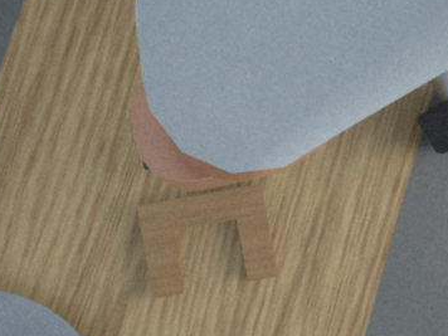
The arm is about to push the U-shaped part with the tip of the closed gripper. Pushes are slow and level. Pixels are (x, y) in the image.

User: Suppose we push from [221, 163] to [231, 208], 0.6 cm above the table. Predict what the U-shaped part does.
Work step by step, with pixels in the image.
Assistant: In the image, it goes mostly down.
The center of mass is at [205, 232].
The push's line passes right of the center of mass.
Pushing down, right of the center of mass, turns it clockwise.
Answer: It slides, and turns clockwise by about 15° (seen from above).
